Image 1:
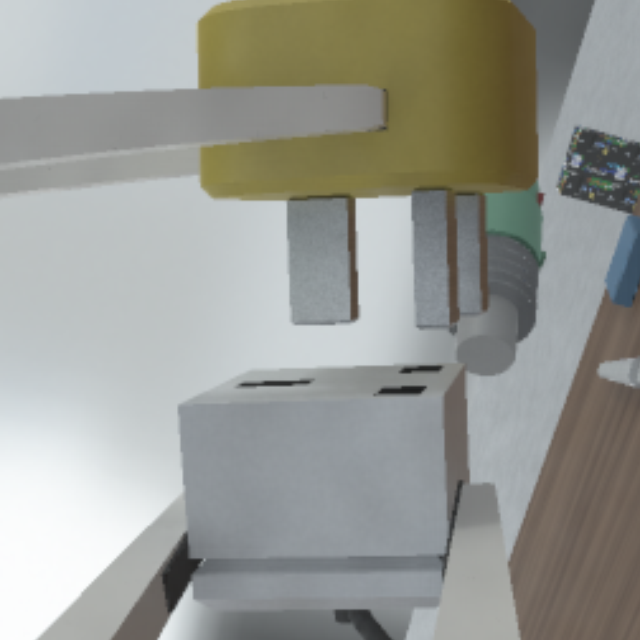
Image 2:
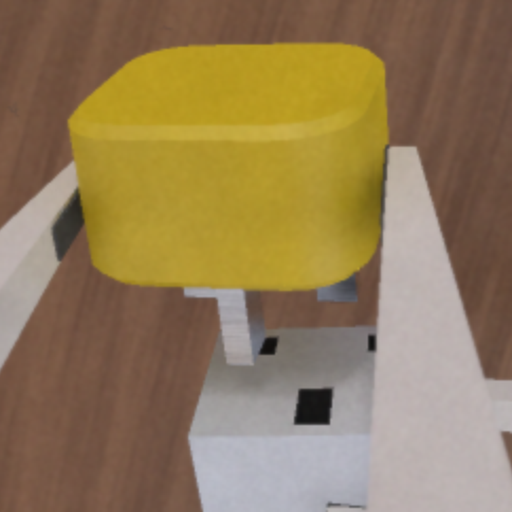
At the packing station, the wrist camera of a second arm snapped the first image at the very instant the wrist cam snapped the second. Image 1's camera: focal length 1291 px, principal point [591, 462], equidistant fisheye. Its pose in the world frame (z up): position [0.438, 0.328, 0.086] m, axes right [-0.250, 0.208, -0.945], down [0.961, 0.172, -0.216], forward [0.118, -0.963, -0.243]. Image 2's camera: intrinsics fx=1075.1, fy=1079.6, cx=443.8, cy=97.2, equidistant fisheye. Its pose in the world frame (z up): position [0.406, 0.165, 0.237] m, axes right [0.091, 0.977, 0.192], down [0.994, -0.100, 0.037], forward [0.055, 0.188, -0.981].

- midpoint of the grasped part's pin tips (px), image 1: [381, 322]
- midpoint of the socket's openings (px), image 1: [334, 381]
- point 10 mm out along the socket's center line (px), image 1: [331, 298]
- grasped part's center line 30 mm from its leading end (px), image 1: [375, 86]
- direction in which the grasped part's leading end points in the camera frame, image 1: [0.02, 0.98, 0.18]
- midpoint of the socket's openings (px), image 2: [317, 377]
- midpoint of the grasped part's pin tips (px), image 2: [258, 326]
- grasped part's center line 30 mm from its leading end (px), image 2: [237, 142]
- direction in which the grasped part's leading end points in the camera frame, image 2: [0.03, 0.95, 0.32]
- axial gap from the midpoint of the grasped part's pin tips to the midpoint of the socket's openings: 6 mm
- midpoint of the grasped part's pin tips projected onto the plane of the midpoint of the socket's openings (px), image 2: [263, 361]
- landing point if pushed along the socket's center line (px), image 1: [383, 372]
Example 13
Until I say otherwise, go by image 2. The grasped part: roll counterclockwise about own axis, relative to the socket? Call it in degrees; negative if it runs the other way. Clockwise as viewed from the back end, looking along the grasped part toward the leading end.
-6
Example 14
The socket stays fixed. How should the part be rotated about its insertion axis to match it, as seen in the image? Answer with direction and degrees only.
counterclockwise 6 degrees
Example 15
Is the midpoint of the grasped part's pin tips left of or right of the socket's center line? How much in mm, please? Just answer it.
left, 8 mm
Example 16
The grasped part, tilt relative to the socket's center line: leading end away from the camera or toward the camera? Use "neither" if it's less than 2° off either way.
neither
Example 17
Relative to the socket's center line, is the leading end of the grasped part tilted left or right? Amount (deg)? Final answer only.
0°
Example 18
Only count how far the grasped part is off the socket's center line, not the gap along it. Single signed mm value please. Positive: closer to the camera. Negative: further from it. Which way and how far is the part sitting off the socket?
-6
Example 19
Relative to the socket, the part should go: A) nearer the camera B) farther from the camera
A
